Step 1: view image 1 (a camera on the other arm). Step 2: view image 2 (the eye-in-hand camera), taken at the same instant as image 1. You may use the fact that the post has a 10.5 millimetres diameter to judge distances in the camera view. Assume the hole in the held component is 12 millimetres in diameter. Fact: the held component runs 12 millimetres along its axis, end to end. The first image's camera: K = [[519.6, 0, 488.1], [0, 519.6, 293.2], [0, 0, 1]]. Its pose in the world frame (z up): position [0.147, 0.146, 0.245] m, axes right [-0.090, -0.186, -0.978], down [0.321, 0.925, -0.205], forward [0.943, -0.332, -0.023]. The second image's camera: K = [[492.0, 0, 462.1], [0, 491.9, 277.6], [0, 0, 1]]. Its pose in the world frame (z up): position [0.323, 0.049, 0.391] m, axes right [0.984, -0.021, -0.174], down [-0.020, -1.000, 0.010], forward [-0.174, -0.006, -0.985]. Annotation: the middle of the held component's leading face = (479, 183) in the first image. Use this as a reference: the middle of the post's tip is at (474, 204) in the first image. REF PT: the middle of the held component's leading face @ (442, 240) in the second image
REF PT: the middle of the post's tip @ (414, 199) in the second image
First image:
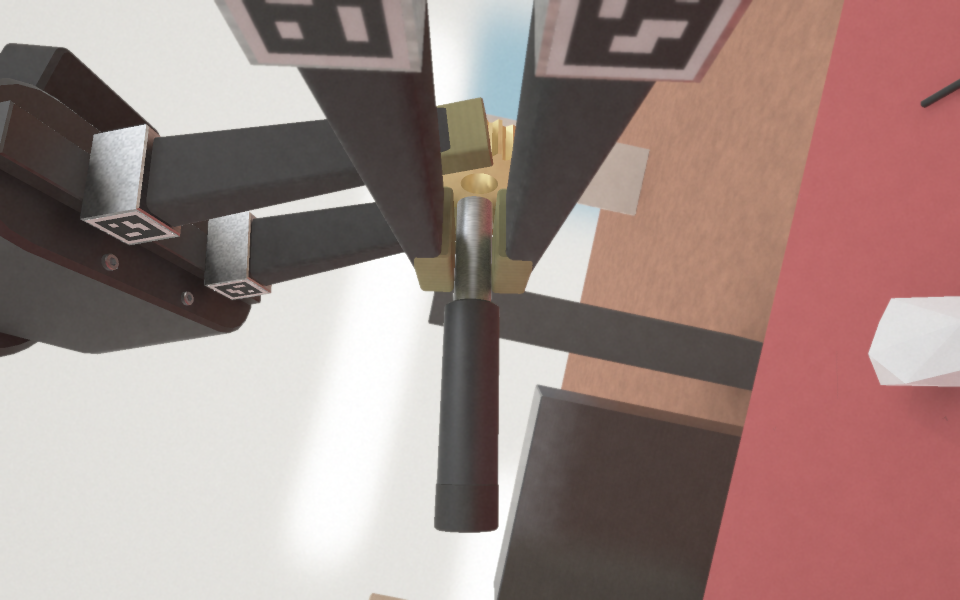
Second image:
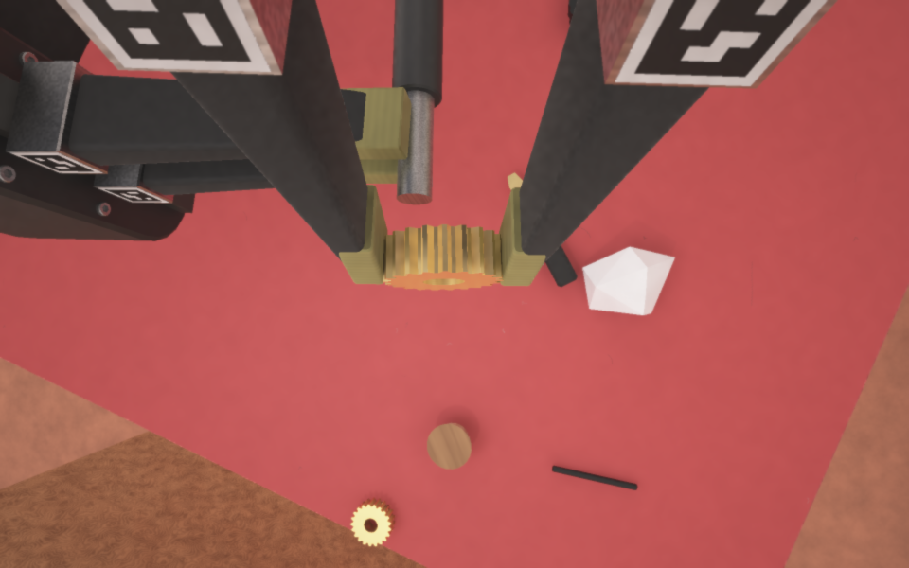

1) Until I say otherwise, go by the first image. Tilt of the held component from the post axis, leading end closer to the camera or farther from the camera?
Closer
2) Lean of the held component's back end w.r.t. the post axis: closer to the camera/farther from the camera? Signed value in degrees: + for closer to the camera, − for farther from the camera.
-2
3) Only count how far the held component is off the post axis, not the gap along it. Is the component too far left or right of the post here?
right
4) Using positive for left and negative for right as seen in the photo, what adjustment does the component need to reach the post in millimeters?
+1 mm
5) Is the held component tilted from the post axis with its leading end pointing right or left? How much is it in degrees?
0°
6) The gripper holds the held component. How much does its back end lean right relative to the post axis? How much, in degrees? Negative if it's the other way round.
0
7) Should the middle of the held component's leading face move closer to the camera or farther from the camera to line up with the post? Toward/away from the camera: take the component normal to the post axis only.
Closer
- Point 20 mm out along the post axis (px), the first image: (476, 147)
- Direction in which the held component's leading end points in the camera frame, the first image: [-0.02, 0.93, -0.35]
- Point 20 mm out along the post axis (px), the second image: (412, 266)
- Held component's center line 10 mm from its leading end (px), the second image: (443, 274)
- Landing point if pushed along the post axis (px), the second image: (443, 199)
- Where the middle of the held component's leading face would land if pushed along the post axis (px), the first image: (478, 218)
